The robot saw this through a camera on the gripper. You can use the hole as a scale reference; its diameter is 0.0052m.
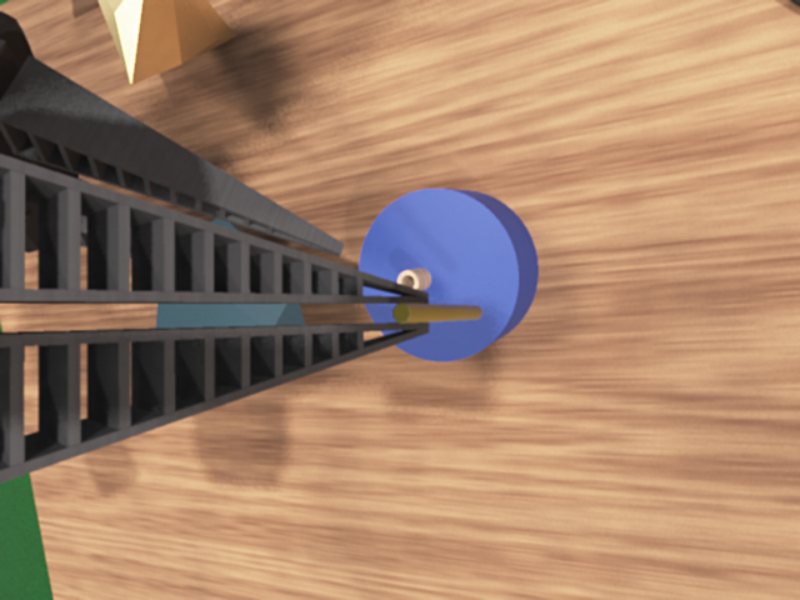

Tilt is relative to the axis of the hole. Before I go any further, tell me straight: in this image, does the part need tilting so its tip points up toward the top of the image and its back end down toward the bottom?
Yes

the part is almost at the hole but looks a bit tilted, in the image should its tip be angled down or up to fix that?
its tip should be angled up.

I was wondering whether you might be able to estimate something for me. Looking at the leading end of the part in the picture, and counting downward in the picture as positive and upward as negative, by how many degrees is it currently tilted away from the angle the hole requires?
+7.4°

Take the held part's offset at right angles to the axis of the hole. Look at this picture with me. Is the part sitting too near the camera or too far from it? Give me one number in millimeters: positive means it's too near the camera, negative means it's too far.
+24.5 mm

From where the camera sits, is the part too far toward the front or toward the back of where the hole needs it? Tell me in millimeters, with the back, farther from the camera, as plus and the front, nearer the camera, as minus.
-24.5 mm

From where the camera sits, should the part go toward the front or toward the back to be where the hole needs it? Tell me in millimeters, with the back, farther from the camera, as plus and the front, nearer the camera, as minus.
+24.5 mm

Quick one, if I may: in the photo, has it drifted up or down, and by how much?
Down, 17.1 mm

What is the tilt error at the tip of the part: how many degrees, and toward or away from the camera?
5.8° away from the camera

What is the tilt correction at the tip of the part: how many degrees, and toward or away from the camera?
5.8° toward the camera

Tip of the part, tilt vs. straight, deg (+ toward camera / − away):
-5.8°
